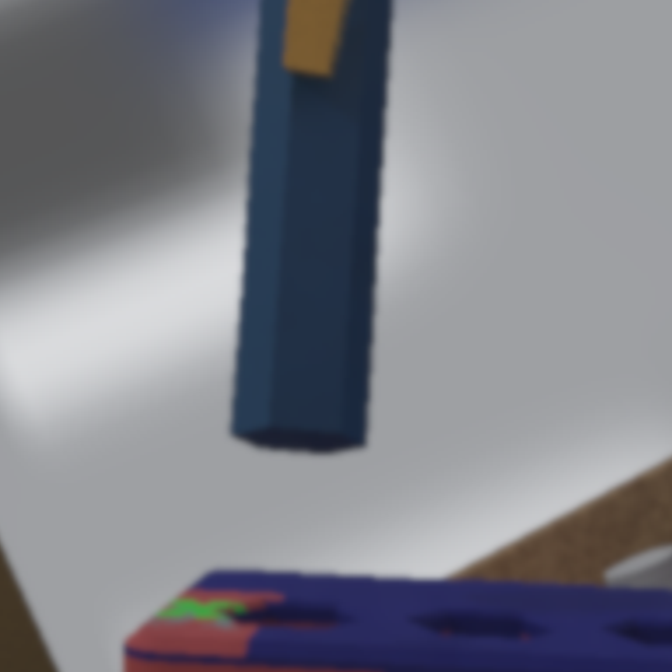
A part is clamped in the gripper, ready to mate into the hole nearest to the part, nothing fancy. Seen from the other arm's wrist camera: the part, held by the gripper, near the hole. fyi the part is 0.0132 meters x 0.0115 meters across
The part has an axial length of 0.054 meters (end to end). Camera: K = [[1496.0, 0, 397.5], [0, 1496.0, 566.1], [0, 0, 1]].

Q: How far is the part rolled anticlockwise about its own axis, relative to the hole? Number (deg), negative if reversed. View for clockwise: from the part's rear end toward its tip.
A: +12
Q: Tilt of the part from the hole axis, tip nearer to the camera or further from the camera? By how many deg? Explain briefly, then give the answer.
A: If it were straight, the part would be seen about 86° from end-on
It's seen about 101° from end-on
Its rear end leans 101 - 86 = 15° further from the camera, so its tip points nearer to the camera
So: 15° nearer
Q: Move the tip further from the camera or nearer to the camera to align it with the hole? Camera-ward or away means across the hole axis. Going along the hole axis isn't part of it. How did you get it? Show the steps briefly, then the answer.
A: Tip at x=298, y=441, hole at x=292, y=613
Gap along the axis ≈ 16.0 mm
Pushed straight in, it lands at x=294, y=607
Its miss has a component of 6.1 px further from the camera
Scale that way ≈ 1.94 px/mm
Offset = 6.1 / 1.94 = 3.1 mm
So: nearer
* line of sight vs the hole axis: 79°
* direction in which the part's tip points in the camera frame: [-0.06, 0.99, -0.12]
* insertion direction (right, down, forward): [-0.04, 0.99, 0.16]
